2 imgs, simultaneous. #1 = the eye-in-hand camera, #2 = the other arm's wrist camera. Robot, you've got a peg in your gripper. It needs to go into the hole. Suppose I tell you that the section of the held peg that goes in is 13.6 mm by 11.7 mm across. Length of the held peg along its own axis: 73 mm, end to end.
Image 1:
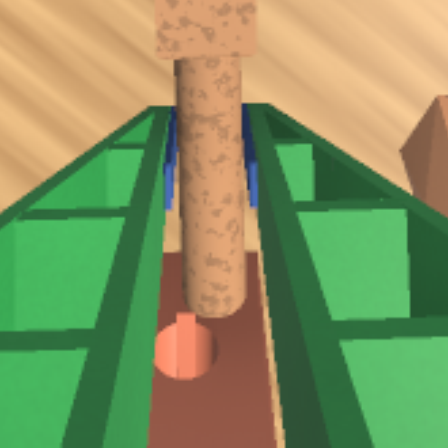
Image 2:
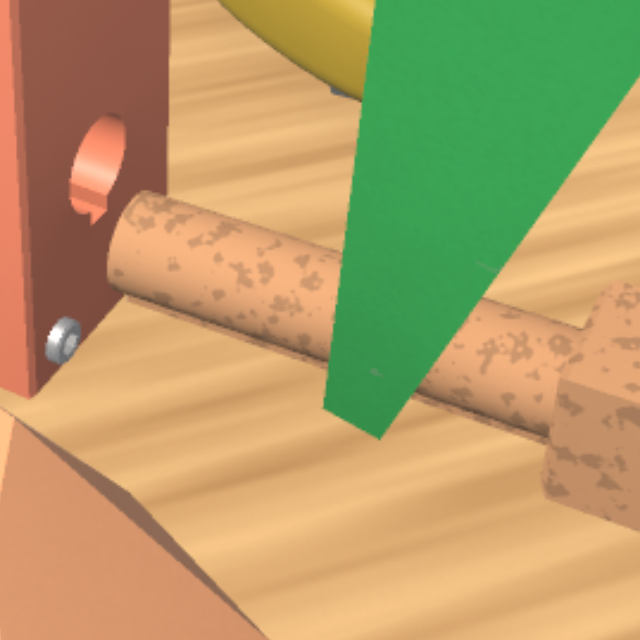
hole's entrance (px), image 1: [185, 349]
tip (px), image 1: [214, 292]
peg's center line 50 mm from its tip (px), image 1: [206, 39]
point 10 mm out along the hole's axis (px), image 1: [184, 299]
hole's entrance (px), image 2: [98, 163]
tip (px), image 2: [132, 241]
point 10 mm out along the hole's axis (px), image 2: [175, 191]
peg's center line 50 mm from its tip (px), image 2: [567, 384]
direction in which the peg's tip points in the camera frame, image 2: [-0.90, -0.28, 0.34]
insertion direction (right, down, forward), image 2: [-0.88, -0.31, 0.35]
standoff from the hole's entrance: 7.7 mm
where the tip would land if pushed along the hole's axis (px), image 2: [74, 219]
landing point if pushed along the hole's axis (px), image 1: [214, 328]

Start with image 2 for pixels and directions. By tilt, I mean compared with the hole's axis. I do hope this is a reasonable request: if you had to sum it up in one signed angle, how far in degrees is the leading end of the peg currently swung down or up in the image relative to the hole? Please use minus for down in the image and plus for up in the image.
-2°

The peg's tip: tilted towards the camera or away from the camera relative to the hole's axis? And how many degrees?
0°

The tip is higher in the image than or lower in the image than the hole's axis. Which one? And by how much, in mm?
lower, 6.8 mm

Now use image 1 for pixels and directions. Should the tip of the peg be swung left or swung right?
It should be swung left.
